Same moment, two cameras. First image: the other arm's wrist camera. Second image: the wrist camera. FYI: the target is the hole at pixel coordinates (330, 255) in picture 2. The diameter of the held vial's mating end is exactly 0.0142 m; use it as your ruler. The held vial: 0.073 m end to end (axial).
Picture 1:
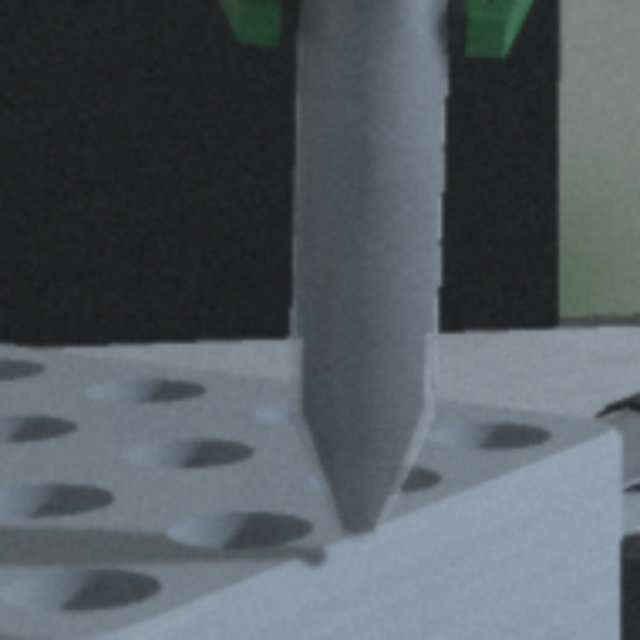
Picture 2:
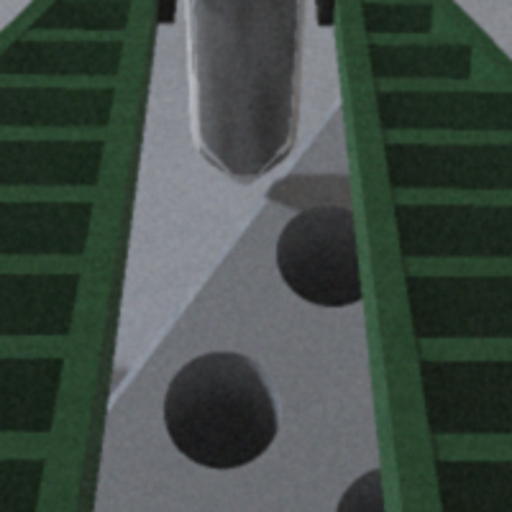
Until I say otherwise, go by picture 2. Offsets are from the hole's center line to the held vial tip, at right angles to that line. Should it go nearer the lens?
Yes
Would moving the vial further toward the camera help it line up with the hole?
Yes
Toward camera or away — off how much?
9.1 mm away from the camera.
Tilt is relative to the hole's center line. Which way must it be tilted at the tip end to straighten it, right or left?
left
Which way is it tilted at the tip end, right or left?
right
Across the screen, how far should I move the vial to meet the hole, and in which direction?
13.2 mm to the right
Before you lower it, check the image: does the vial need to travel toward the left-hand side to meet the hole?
No
